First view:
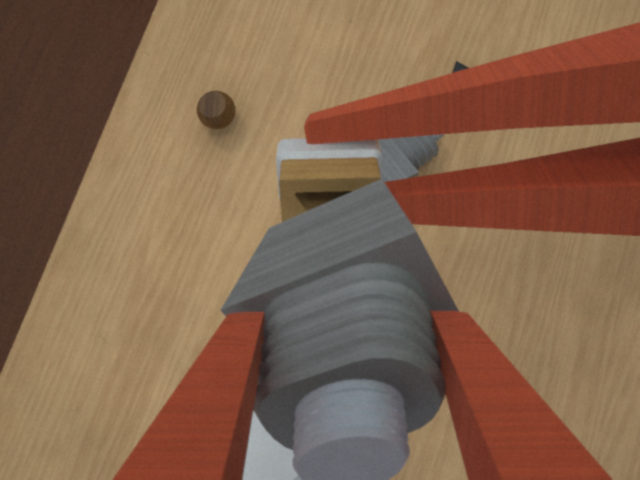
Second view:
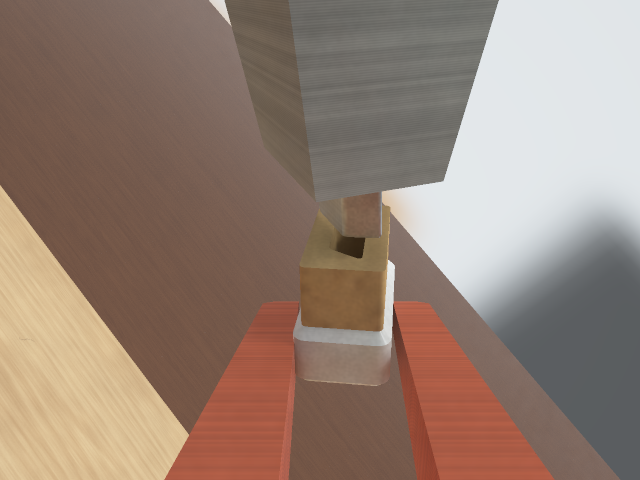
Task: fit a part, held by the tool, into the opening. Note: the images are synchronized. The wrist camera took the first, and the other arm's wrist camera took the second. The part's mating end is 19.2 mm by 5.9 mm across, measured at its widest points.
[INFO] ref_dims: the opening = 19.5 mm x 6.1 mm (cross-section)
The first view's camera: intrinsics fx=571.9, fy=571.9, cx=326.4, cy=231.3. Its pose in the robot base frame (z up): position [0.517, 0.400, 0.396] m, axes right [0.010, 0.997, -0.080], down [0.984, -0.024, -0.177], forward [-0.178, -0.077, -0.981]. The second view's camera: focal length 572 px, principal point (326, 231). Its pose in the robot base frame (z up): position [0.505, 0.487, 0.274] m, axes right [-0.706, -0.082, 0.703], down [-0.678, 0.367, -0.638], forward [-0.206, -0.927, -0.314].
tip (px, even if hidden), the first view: (341, 209)
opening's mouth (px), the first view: (330, 201)
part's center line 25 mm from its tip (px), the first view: (343, 269)
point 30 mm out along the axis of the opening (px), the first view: (333, 268)
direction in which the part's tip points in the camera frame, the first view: [0.00, -0.60, 0.80]
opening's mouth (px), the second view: (349, 232)
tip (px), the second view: (345, 220)
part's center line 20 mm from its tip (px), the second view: (342, 108)
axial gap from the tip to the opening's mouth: 3.8 mm
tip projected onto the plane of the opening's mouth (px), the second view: (345, 239)
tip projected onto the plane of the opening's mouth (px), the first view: (340, 202)

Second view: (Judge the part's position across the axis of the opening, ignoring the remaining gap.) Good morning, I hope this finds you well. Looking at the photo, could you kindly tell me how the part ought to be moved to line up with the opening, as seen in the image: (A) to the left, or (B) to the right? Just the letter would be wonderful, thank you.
B

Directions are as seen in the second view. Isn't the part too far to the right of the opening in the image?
No

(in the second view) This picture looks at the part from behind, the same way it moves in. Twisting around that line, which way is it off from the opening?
Counterclockwise.

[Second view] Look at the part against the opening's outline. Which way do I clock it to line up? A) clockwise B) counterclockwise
A

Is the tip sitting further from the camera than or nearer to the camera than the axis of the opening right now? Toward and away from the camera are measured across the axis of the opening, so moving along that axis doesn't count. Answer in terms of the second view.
nearer

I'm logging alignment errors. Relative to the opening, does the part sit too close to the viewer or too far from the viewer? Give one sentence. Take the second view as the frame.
It sits too close to the viewer.

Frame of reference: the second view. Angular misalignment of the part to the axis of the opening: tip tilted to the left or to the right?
right

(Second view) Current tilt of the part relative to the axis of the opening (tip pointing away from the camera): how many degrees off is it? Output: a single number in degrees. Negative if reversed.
-1

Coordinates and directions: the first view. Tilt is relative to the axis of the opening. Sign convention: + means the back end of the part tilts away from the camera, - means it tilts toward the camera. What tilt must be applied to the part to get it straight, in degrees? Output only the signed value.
-2

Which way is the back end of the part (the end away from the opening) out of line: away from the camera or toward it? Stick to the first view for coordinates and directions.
Away from the camera
